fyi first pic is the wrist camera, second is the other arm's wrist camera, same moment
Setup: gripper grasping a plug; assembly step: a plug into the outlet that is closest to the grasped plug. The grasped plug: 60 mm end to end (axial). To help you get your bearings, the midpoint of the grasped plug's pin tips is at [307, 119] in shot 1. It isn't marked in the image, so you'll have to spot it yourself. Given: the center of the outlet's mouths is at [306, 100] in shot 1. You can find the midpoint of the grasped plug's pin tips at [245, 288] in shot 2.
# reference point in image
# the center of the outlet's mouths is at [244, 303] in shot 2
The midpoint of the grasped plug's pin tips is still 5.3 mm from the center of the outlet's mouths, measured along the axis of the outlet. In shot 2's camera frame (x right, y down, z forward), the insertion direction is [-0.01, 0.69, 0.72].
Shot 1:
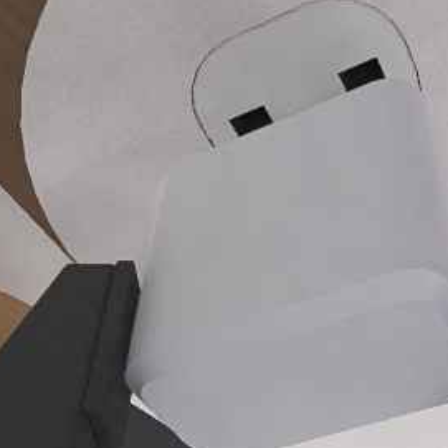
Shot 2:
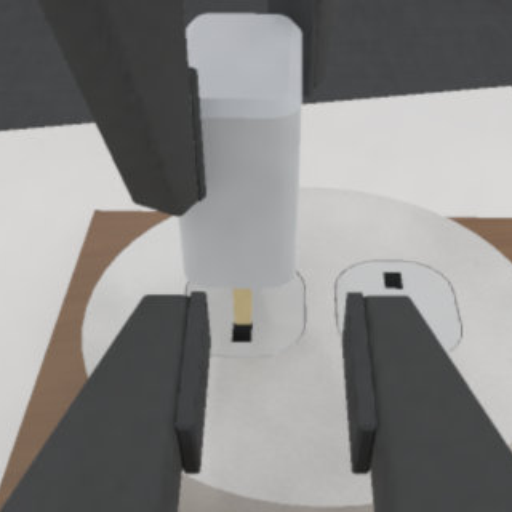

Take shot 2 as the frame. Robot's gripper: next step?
It's lined up and straight, so guide it straight in.
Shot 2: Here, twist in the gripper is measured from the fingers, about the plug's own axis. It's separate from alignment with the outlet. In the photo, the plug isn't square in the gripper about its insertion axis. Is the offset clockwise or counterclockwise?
Counterclockwise
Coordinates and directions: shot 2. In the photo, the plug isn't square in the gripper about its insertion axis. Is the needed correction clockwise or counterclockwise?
Clockwise
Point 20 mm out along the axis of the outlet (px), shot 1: [305, 168]
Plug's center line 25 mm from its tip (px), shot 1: [307, 210]
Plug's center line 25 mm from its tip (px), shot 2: [243, 205]
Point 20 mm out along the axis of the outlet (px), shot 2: [242, 241]
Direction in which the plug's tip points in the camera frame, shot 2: [-0.01, 0.69, 0.72]
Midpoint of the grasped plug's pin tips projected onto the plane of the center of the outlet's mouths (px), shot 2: [246, 303]
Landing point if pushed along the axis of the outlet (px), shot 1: [307, 102]
